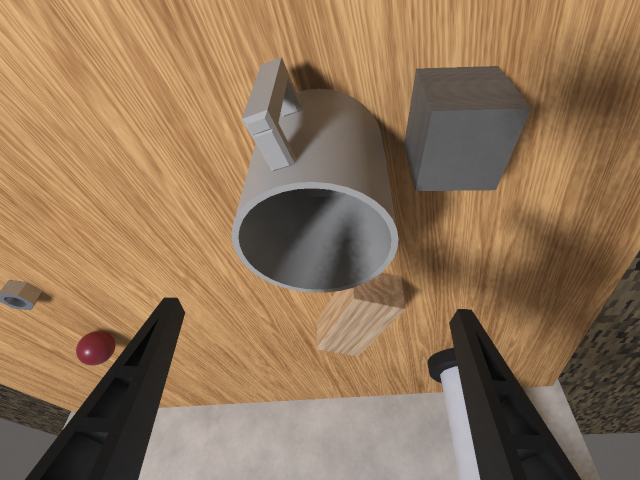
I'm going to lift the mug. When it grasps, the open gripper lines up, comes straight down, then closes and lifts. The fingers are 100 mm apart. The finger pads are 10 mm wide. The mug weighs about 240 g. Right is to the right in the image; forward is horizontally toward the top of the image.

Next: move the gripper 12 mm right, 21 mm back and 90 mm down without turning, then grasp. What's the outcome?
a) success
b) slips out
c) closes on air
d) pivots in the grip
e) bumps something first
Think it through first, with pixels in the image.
Open fingertips: (258, 192) and (428, 198)
Their height above the table: 52 mm
Way in: a finger hits the mug at (237, 236).
Answer: e

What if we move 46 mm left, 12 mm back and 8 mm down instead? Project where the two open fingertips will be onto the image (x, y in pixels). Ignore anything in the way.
(86, 300) and (328, 310)

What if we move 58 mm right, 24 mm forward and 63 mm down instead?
(340, 153) and (569, 162)

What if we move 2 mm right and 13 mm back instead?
(197, 322) and (450, 332)

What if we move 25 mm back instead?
(199, 336) and (437, 345)
